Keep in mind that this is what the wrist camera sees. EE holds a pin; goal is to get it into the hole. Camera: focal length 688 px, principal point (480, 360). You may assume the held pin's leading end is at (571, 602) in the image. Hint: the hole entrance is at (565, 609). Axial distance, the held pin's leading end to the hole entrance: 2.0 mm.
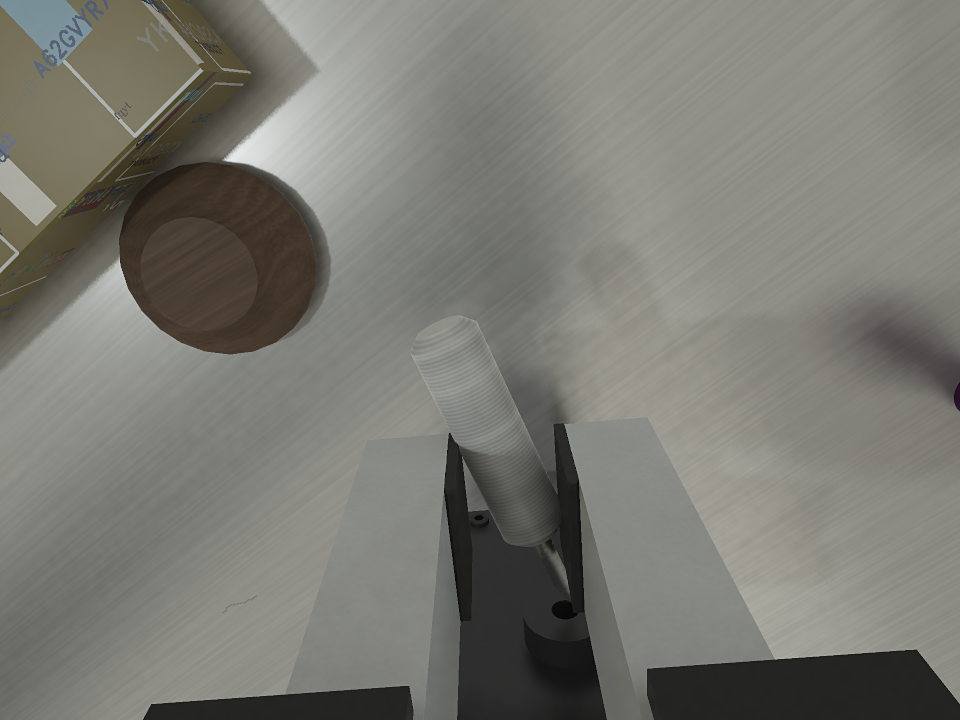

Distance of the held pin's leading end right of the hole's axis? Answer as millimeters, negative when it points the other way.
+1
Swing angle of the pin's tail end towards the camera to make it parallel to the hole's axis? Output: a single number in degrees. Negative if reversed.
+2
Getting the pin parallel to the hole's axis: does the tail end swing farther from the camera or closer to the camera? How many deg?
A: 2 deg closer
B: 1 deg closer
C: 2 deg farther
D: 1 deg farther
A
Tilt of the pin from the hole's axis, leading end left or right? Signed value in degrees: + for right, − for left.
+19
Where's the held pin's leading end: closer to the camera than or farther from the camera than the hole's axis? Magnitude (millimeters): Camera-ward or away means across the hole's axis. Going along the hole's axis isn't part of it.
0 mm
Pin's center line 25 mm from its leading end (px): (516, 488)
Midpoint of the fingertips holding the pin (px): (511, 487)
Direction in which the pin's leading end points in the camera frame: [0.41, 0.87, 0.27]
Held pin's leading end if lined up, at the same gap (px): (564, 600)
